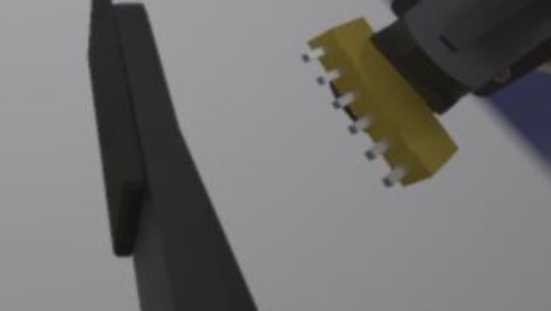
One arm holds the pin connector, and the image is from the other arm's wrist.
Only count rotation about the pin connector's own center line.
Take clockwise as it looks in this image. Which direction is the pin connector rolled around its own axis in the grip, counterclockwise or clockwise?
clockwise

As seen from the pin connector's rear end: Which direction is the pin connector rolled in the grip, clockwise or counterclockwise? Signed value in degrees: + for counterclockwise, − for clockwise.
8

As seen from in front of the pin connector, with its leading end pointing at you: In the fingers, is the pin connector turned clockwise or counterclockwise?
clockwise

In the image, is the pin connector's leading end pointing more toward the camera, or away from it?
toward
